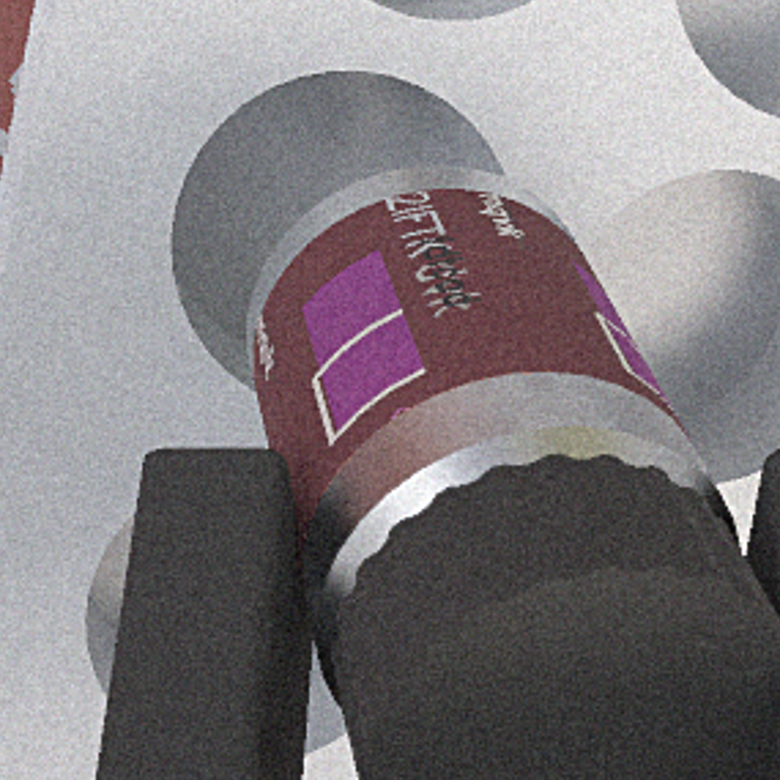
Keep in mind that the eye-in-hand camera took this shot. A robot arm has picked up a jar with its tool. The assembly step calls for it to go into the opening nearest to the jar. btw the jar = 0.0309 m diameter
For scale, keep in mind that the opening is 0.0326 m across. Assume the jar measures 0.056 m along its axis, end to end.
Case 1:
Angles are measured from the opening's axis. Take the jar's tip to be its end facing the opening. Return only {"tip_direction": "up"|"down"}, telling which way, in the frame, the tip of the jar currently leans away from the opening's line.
{"tip_direction": "up"}
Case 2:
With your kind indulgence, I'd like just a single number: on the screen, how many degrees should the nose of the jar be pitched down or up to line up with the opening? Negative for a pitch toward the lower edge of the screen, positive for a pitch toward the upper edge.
-16°
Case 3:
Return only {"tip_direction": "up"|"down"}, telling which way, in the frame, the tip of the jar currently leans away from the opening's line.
{"tip_direction": "up"}
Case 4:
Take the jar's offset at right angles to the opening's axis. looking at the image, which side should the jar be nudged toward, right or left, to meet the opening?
left
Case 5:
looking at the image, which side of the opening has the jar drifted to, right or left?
right
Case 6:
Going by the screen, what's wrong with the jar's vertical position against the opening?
It's low
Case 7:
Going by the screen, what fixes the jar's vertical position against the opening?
Bring it higher
